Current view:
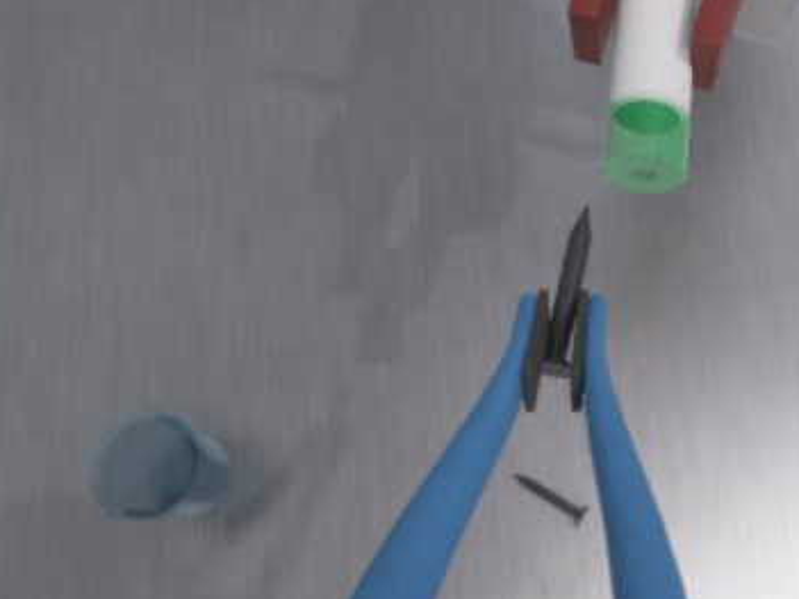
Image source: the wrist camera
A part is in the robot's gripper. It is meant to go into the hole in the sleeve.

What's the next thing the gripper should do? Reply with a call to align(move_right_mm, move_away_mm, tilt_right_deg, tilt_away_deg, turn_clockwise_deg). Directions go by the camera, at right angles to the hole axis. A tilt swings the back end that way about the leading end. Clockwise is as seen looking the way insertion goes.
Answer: align(9.5, -2.4, 6, 1, 0)
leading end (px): (587, 206)
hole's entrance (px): (643, 175)
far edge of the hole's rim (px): (642, 181)
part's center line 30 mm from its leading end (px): (552, 365)
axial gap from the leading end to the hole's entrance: 5.7 mm
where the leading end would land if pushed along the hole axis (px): (589, 176)
